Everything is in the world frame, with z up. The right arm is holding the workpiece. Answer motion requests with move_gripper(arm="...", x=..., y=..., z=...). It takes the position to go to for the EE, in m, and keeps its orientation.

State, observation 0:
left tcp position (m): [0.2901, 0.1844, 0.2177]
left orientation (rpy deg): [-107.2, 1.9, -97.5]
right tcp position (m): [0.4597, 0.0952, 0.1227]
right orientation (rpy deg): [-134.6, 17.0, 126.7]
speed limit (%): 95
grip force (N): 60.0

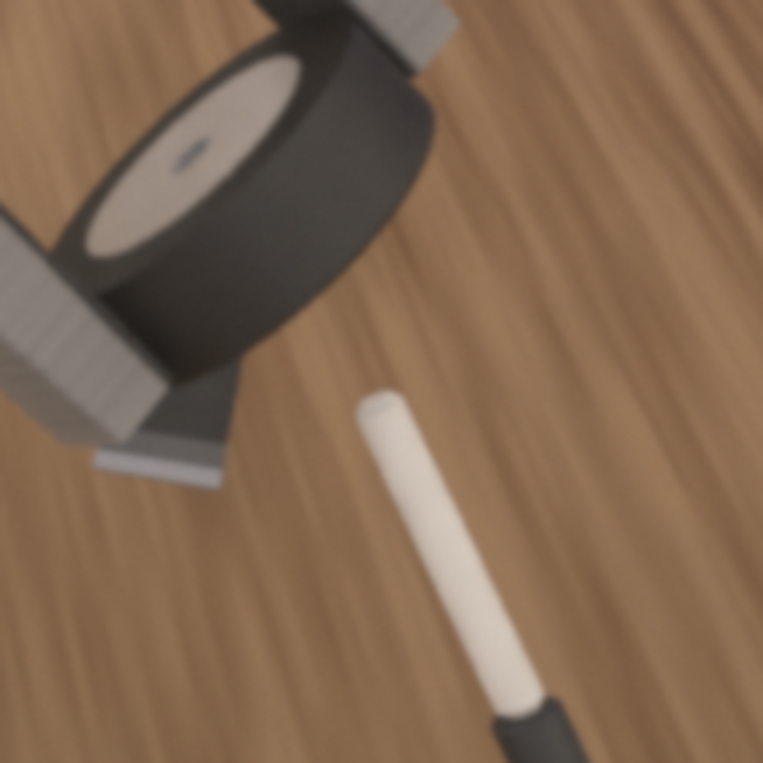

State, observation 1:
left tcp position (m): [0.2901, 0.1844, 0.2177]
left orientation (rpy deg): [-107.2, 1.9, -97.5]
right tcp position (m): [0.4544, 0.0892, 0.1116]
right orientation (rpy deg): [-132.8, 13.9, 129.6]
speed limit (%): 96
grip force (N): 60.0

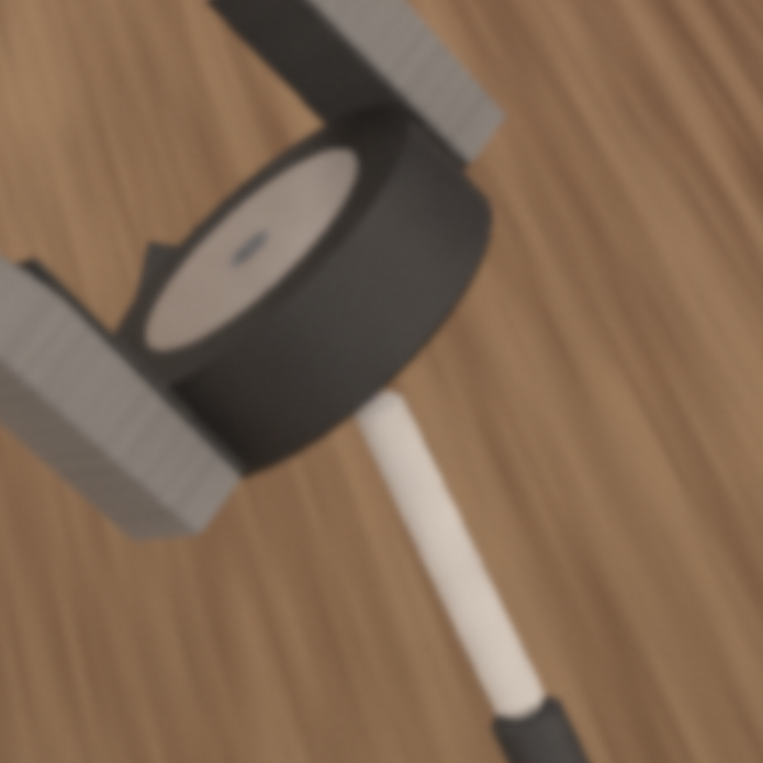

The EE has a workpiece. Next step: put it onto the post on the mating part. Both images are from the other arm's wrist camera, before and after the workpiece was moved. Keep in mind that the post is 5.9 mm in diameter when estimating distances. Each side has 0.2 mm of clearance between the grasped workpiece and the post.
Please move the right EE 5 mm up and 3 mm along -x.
move_gripper(arm="right", x=0.4514, y=0.0892, z=0.1166)
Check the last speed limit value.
96%
